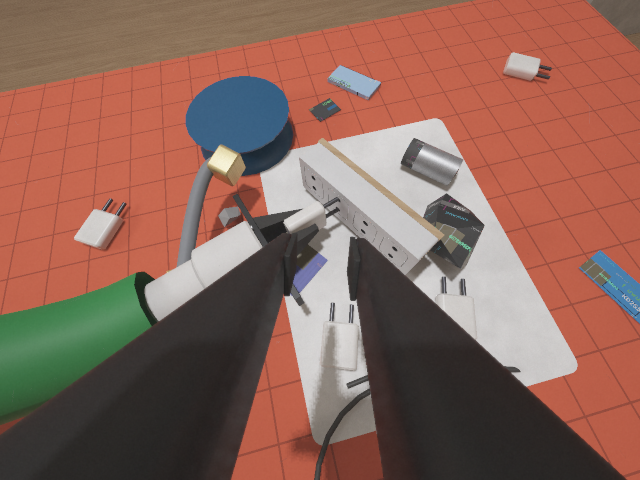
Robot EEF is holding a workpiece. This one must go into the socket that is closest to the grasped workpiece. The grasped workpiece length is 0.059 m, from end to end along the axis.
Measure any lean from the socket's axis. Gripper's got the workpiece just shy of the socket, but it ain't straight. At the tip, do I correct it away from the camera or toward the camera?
Away
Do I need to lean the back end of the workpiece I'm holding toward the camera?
Yes.
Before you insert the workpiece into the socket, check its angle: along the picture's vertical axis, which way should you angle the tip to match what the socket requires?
Up
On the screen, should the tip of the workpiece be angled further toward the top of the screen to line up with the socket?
Yes
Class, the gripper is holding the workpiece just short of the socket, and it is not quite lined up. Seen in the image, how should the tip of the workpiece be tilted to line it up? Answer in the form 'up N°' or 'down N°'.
up 10°
